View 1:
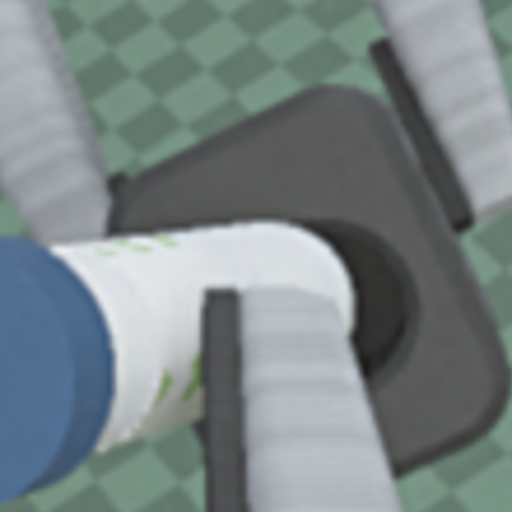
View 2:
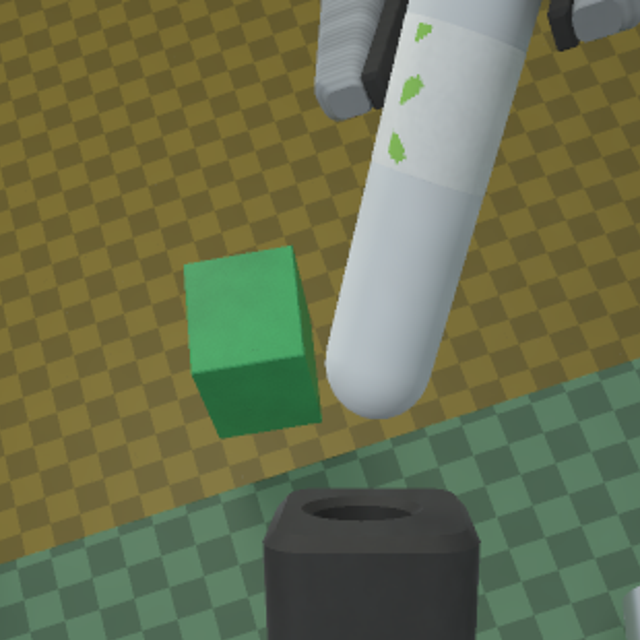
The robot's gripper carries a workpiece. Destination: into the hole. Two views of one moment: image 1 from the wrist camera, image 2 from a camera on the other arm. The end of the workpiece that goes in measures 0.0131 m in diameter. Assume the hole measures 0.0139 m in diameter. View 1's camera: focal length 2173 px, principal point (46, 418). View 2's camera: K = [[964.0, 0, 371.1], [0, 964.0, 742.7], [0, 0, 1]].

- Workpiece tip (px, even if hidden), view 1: (296, 302)
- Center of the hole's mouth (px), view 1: (324, 313)
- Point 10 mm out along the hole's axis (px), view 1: (317, 325)
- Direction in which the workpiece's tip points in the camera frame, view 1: [0.46, -0.12, 0.88]
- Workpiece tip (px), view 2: (364, 414)
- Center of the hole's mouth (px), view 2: (361, 507)
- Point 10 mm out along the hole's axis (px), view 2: (361, 430)
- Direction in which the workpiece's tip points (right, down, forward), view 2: [-0.27, 0.80, 0.53]
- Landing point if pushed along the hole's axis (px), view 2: (365, 511)
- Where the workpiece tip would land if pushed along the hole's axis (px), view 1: (305, 289)
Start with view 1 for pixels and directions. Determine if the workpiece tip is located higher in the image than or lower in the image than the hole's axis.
Higher
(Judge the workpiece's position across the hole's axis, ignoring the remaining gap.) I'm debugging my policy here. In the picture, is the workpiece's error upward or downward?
Upward
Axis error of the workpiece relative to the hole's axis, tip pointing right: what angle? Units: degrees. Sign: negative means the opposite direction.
17.5
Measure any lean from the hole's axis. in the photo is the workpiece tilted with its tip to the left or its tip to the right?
right
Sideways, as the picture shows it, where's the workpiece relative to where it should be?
Too far left
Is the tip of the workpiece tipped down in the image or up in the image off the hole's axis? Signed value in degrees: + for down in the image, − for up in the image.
0.2
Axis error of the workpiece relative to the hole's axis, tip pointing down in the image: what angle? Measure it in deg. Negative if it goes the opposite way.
0.2
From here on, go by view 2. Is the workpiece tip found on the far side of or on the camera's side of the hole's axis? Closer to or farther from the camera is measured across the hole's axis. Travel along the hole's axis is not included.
Camera's side
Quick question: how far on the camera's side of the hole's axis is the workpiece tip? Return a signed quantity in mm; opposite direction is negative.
2.5
